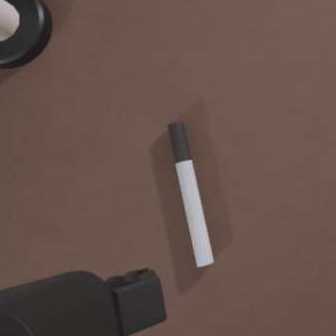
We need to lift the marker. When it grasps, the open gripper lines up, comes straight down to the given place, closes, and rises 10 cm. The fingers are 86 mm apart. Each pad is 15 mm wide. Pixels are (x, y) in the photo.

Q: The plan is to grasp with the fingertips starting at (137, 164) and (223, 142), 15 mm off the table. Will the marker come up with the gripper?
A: No
